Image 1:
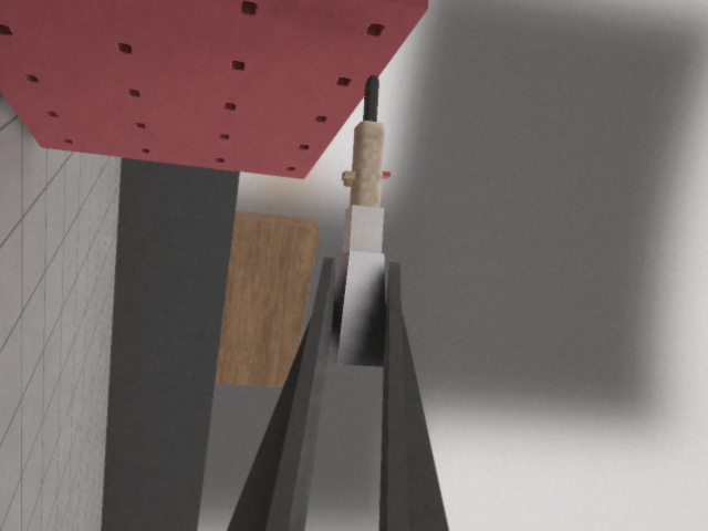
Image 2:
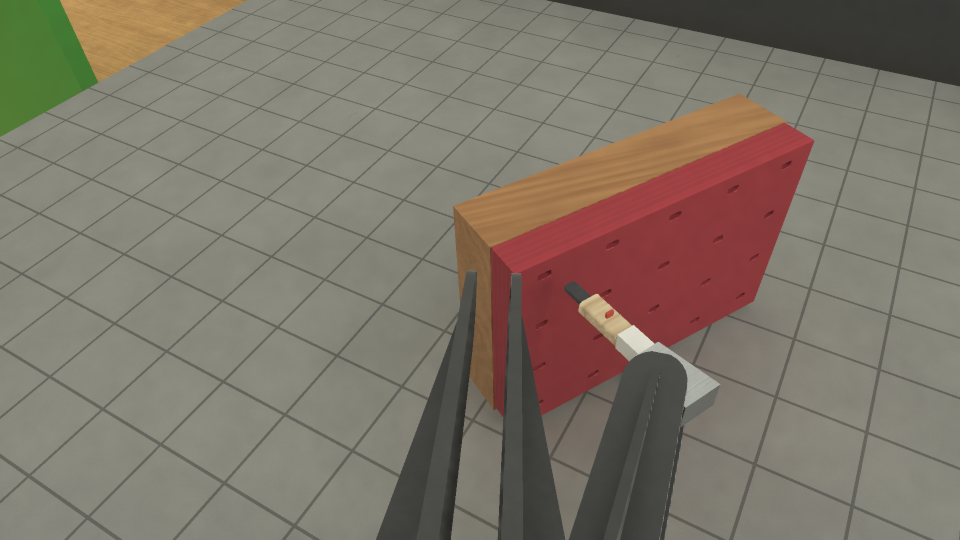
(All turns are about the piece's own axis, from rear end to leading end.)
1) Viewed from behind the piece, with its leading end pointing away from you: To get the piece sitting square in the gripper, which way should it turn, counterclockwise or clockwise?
Counterclockwise
